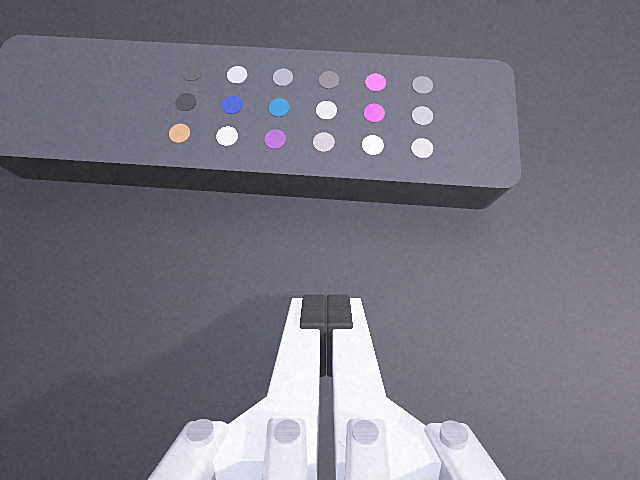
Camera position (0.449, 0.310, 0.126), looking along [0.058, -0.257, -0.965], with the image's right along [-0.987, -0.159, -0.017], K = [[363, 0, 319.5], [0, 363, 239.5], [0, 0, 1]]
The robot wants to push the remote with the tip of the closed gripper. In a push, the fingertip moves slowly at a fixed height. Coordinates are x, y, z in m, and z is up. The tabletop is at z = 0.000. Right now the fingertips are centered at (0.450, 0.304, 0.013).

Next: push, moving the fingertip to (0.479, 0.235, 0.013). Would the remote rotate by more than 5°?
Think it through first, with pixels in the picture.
The push goes from (326, 319) to (274, 109).
In the picture, it goes mostly up.
The center of mass is at (249, 122). Projected to the push's height, it's at (247, 116).
The push's line passes right of the center of mass.
Pushing up, right of the center of mass, turns it counterclockwise.
Answer: Yes.
